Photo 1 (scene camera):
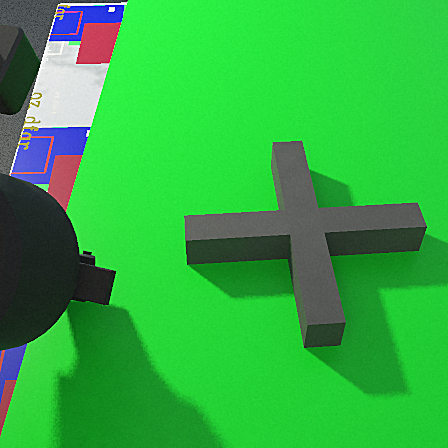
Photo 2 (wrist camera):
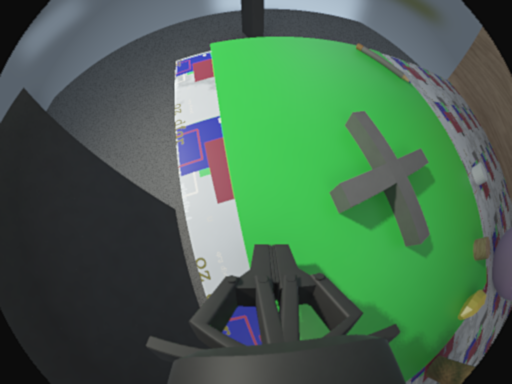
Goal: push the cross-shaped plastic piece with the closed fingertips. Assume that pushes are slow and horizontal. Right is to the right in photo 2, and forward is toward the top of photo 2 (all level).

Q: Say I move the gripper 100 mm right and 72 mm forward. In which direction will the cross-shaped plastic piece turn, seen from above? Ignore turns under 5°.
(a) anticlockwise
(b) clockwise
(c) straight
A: b

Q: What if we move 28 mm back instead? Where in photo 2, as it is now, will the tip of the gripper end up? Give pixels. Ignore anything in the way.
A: [271, 294]

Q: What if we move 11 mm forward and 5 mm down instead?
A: [270, 238]

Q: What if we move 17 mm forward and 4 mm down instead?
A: [270, 230]

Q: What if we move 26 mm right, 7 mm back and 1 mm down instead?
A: [307, 262]

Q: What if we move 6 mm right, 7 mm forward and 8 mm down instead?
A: [278, 243]
